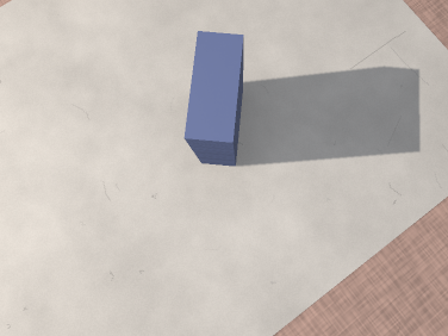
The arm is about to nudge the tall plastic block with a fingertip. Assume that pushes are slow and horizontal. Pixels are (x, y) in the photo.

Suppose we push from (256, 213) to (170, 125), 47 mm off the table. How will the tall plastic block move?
It slides, and turns clockwise by about 30° (seen from above).
